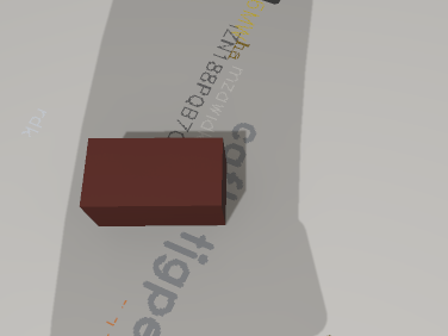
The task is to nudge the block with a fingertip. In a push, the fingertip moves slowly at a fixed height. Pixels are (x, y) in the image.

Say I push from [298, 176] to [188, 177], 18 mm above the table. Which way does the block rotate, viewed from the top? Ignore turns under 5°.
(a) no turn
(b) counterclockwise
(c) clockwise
a
